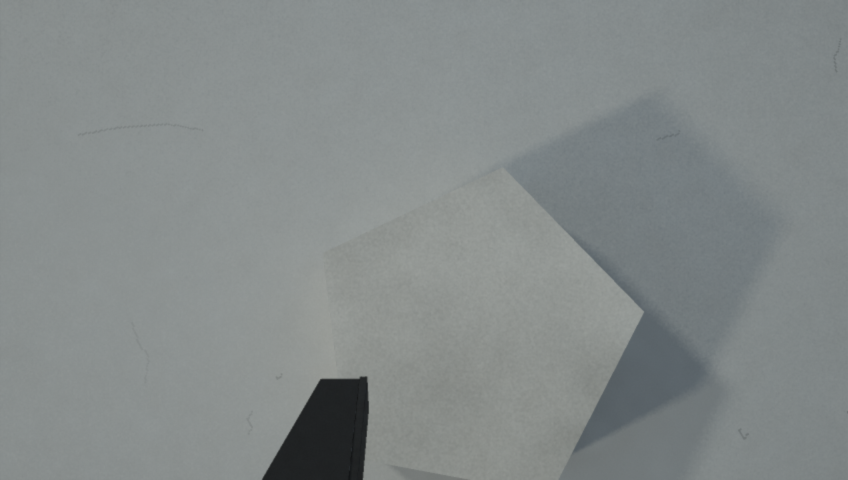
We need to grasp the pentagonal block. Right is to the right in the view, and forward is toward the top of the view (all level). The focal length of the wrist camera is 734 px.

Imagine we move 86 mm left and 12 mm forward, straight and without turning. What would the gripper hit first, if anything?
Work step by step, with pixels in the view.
Path of the gripper's tip: [611, 393] to [114, 321]
Height above the table: 72 mm to 72 mm
Nothing is in the way.
Answer: Nothing

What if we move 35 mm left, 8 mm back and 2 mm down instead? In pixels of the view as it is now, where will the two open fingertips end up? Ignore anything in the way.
[168, 440] and [650, 443]

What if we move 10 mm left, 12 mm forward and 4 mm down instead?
[313, 320] and [781, 323]

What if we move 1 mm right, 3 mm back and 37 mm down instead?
[384, 386] and [761, 389]

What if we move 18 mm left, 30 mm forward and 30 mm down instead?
[297, 237] and [684, 239]

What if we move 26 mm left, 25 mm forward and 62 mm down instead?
[287, 264] and [609, 266]
